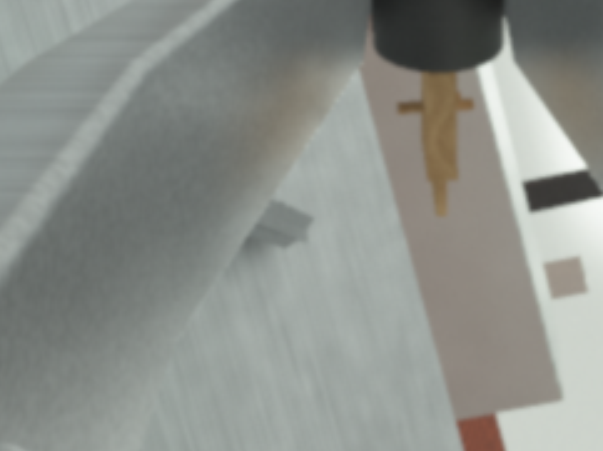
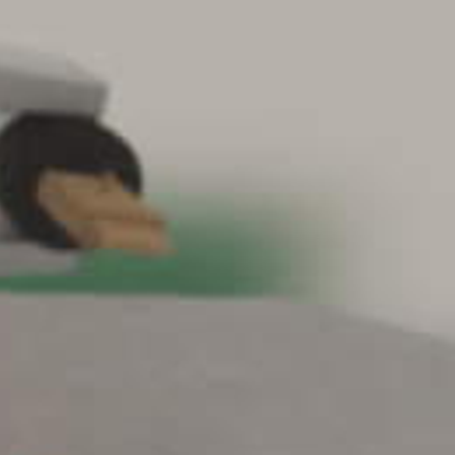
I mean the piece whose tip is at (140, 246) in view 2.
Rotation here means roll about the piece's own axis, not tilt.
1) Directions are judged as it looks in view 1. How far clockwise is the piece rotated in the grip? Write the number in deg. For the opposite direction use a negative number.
-5
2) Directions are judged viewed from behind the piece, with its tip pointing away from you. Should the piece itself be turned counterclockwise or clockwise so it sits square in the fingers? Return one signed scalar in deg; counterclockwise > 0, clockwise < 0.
-5
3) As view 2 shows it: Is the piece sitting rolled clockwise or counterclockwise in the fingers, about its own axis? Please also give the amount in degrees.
Clockwise, 5 degrees
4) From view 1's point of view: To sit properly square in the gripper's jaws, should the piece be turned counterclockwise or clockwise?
Clockwise
